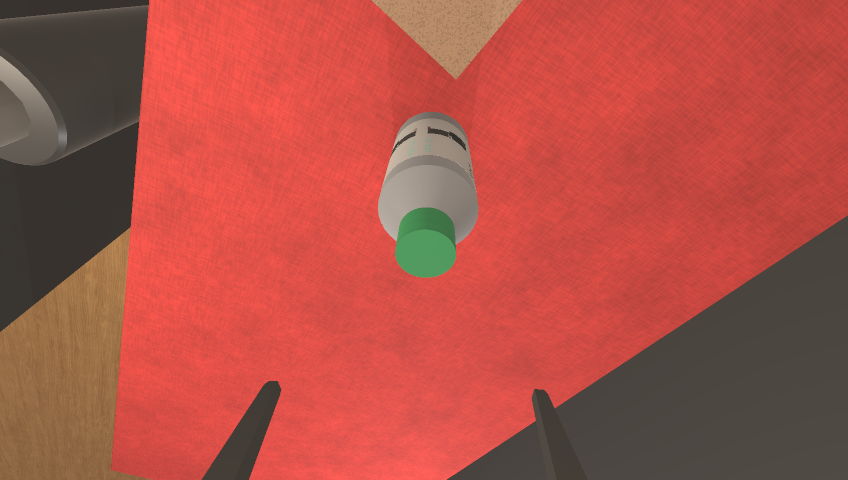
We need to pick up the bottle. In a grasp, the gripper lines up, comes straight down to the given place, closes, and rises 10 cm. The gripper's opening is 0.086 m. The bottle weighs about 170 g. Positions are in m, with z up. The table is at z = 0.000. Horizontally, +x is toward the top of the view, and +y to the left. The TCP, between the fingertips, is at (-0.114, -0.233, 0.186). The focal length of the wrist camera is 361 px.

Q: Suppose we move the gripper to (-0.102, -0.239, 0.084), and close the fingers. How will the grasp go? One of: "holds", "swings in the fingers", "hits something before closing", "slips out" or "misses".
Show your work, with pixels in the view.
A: Open fingertips: (353, 203) and (511, 206)
Their height above the table: 0.084 m
Way in: clear.
The fingers overlap it by 0.041 m from their tips.
Width at the pads: 0.053 m
Once gripped, the pads press on it head-on.
Weight: about 170 g
Center of mass: (429, 181), 0.002 m horizontally from the middle of where it's gripped
The pads can hold that.
Answer: holds
